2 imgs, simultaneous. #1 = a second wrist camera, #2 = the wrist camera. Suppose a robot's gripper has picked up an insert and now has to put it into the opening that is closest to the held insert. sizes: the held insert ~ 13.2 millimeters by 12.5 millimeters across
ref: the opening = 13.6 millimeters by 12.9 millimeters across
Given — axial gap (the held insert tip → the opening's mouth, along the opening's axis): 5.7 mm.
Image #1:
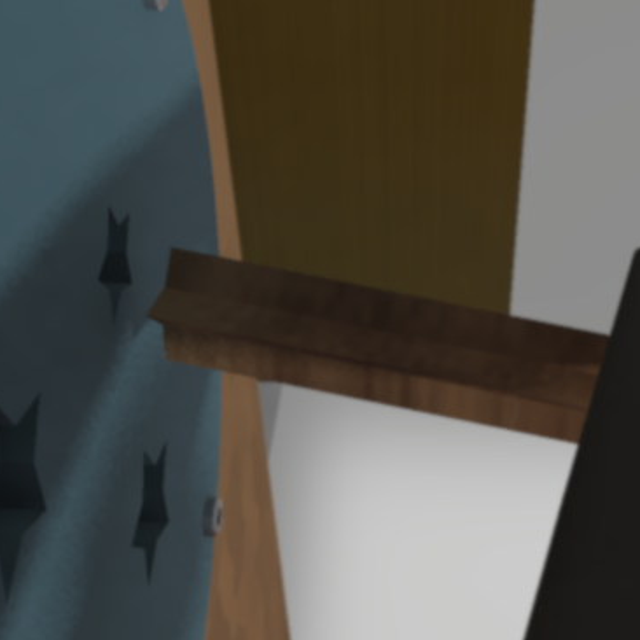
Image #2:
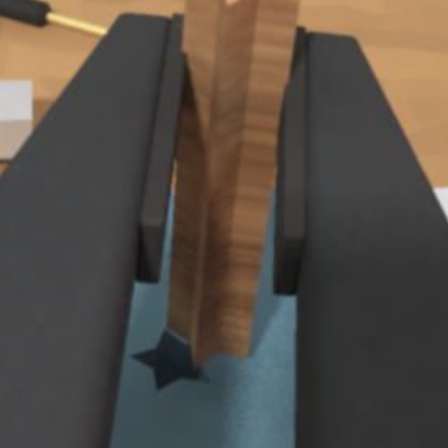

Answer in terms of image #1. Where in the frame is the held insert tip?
(177, 299)

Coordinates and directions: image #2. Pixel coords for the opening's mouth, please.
(175, 359)

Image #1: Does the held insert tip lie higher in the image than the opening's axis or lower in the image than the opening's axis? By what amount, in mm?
lower, 3.8 mm

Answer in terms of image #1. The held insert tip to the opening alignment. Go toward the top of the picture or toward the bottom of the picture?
up

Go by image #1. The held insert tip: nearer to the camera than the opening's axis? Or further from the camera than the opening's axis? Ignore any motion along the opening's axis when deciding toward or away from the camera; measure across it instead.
further

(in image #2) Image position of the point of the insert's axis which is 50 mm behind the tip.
(235, 113)

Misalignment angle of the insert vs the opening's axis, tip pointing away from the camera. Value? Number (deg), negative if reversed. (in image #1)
14

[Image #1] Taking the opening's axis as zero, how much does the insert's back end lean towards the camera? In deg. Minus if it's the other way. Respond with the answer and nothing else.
14

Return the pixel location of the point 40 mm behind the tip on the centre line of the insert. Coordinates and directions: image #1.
(524, 369)

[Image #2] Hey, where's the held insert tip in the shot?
(211, 331)

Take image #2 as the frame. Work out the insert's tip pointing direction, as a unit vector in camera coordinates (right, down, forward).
[-0.10, 0.72, 0.69]

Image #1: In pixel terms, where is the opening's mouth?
(116, 261)

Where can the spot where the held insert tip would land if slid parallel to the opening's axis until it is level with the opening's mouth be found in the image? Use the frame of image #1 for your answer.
(123, 296)

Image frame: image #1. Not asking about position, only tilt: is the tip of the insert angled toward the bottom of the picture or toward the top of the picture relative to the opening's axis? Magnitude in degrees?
up, 8°

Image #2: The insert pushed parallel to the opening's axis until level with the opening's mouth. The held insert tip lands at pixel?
(208, 359)

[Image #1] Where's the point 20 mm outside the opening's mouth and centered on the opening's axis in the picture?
(308, 272)

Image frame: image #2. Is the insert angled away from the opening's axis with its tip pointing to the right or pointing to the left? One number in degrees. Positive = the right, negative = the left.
1

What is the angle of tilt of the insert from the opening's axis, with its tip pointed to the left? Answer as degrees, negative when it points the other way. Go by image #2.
-1
